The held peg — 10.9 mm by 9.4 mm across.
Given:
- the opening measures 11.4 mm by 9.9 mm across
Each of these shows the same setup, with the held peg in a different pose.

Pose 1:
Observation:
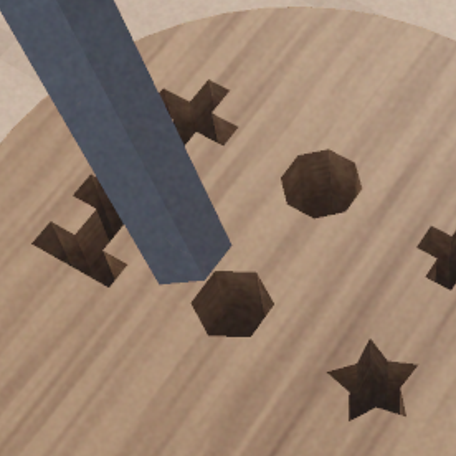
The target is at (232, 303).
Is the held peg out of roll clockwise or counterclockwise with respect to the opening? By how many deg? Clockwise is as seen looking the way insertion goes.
0°

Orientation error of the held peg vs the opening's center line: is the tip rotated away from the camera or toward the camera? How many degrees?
12° toward
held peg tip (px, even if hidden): (188, 252)

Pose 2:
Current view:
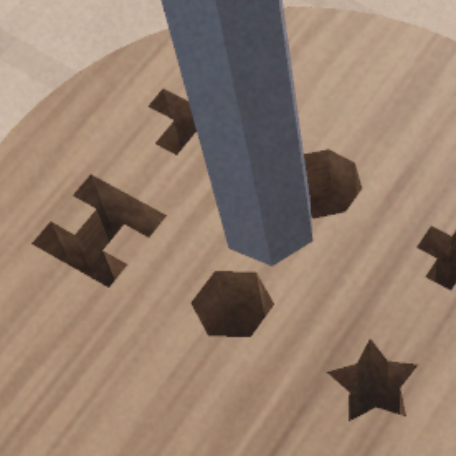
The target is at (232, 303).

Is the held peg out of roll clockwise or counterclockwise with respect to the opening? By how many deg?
24° clockwise

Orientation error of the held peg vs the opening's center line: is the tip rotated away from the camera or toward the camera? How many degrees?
1° away
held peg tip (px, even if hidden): (270, 226)

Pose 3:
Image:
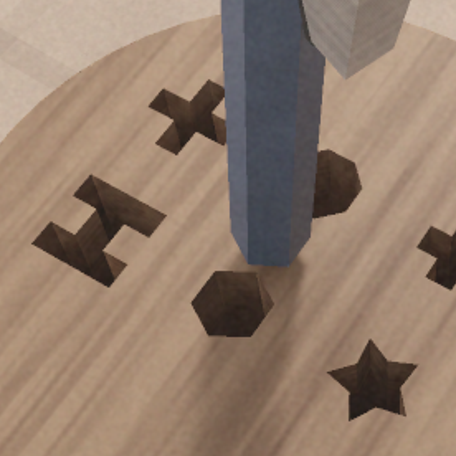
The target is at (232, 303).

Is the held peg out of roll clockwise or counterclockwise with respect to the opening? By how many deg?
0°

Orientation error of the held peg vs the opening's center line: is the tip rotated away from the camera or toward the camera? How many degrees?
4° away
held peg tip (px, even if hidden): (270, 236)

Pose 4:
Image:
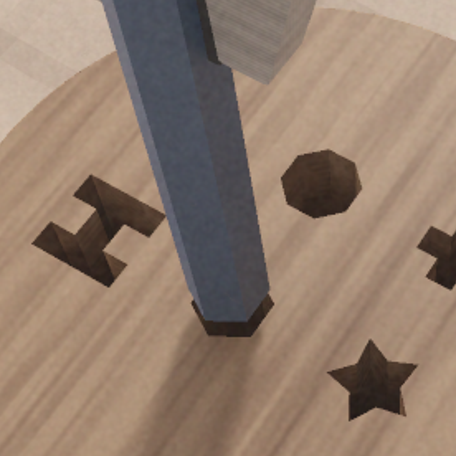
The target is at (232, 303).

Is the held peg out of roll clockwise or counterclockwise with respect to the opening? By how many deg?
0°

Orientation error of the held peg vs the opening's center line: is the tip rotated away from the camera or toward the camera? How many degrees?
0°
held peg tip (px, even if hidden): (229, 290)

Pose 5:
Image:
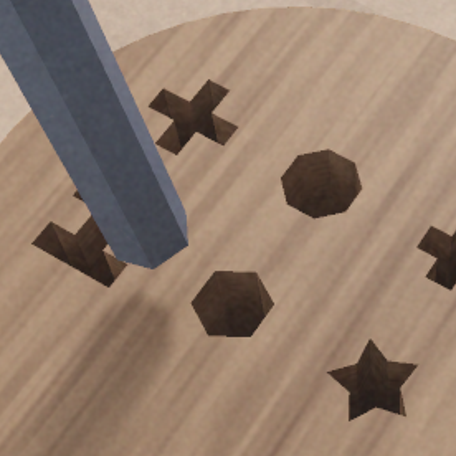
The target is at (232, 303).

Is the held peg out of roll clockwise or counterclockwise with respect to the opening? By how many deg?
20° clockwise

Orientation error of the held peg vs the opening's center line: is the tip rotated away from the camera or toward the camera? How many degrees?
8° toward
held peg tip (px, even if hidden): (153, 238)

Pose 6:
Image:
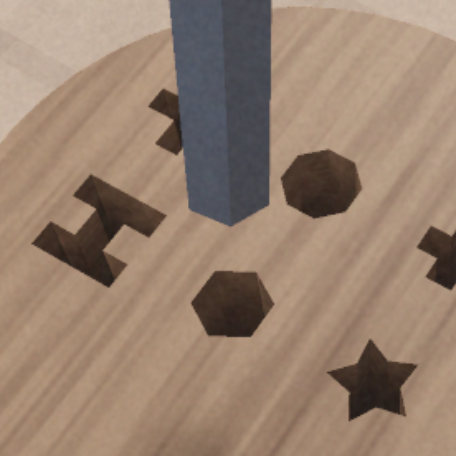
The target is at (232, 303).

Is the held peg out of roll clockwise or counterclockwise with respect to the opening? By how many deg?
22° clockwise
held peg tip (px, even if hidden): (228, 190)

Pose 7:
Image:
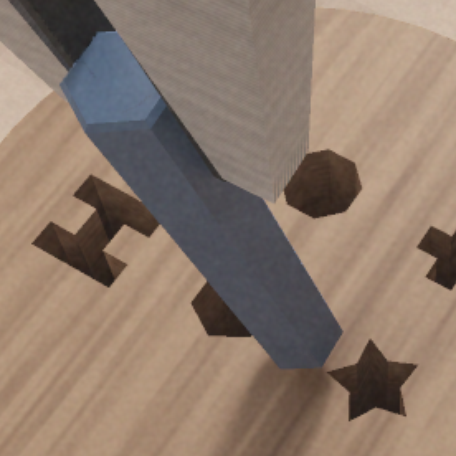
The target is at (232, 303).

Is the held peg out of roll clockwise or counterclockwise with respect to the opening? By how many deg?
0°

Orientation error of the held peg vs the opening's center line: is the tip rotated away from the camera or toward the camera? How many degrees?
4° away
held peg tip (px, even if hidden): (303, 335)

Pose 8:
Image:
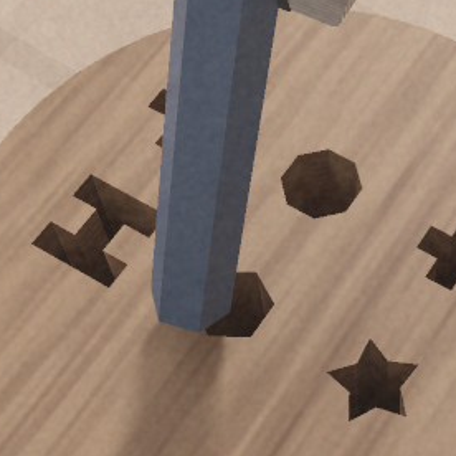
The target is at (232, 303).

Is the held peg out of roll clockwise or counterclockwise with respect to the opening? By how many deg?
13° clockwise

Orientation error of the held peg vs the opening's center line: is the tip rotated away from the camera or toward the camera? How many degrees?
8° toward
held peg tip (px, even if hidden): (190, 302)
